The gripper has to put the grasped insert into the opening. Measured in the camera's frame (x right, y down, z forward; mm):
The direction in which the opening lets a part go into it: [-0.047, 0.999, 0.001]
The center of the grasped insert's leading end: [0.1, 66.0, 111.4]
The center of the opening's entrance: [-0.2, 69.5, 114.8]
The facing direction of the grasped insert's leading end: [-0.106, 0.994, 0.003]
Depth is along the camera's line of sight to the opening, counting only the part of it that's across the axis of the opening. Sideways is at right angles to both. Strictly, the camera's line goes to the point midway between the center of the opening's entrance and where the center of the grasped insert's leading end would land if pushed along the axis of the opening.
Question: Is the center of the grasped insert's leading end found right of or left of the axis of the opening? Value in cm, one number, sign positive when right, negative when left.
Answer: 0.0
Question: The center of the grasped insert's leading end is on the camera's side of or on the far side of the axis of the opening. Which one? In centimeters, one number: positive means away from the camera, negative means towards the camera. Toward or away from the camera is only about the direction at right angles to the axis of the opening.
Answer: -0.3
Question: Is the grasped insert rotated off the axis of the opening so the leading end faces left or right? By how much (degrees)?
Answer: left, 3°
